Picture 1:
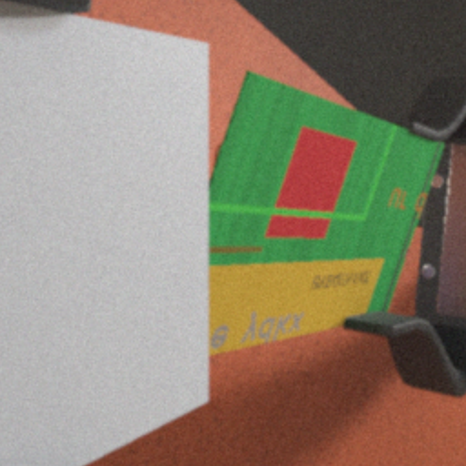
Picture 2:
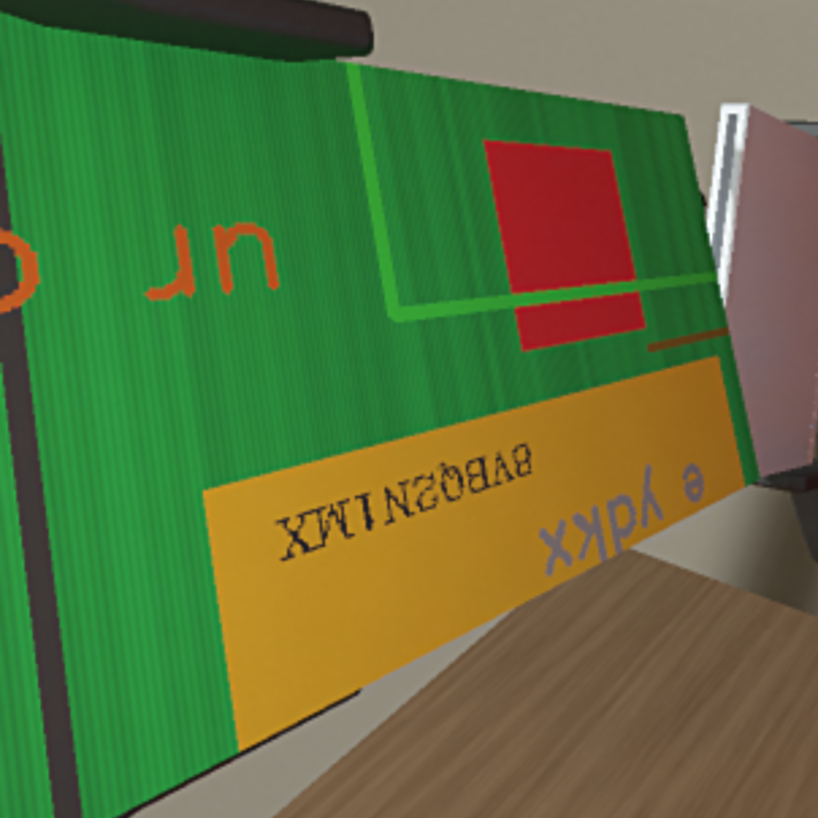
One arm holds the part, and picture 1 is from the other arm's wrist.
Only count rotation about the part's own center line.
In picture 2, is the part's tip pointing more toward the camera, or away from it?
Away
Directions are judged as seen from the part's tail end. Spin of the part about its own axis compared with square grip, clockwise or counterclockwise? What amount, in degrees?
Counterclockwise, 15°
